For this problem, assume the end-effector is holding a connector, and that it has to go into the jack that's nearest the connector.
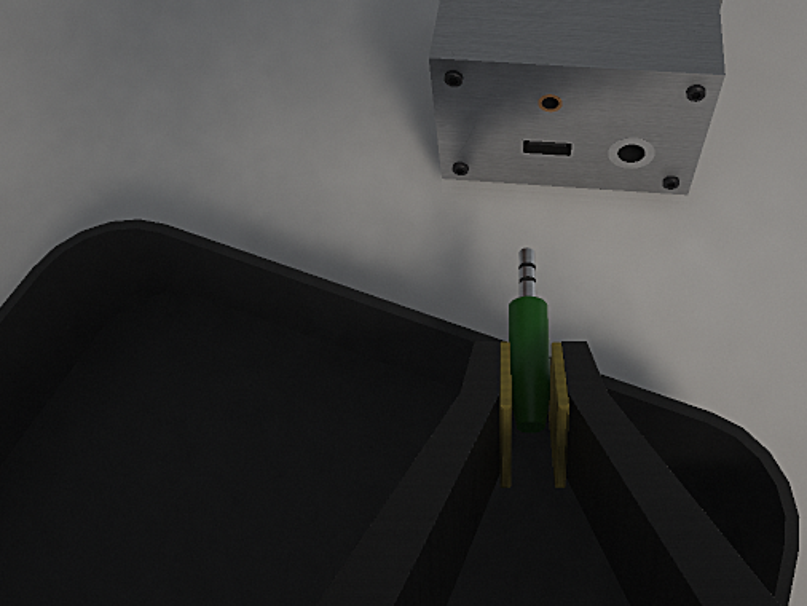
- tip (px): (526,251)
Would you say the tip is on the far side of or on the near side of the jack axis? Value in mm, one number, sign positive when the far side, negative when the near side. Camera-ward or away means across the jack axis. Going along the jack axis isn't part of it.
-1
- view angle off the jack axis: 45.8°
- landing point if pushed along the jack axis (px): (539,100)
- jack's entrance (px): (550,103)
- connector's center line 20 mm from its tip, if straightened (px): (519,334)
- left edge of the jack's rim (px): (541,102)
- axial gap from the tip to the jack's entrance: 44 mm
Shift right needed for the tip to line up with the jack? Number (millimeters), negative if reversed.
+3
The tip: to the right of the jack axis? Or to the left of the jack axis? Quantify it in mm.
3 mm left
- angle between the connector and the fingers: 27.9°
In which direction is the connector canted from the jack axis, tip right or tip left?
left
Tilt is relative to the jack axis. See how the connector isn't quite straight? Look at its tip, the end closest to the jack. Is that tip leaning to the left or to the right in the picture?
Left
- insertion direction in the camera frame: [0.09, -0.85, 0.52]
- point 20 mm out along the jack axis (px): (545,167)
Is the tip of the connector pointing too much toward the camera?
No
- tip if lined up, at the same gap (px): (538,253)
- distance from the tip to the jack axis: 3 mm
